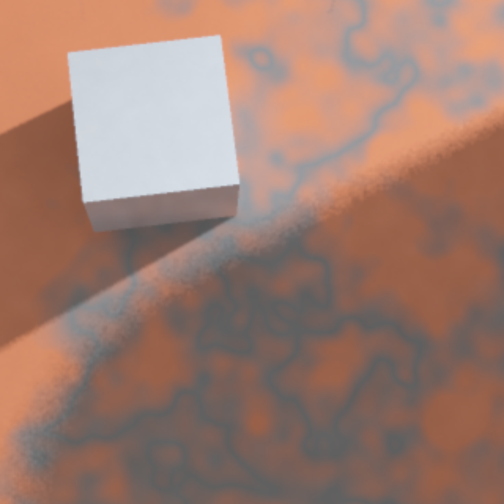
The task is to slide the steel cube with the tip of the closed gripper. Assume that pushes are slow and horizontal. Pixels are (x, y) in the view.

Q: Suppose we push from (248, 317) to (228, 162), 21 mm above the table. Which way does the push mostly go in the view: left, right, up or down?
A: up

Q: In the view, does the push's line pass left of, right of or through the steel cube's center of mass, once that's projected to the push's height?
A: Right of it

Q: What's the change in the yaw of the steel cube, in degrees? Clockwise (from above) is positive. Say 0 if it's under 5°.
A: -17
